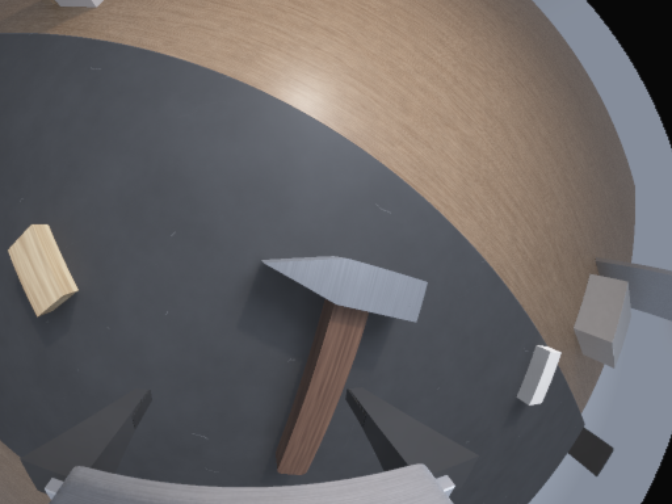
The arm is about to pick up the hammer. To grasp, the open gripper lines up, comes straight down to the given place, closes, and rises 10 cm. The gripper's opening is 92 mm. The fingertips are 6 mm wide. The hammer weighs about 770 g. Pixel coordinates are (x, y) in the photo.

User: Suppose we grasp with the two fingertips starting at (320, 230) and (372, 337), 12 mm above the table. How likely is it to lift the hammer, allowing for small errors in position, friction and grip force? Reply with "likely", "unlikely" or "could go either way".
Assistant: could go either way
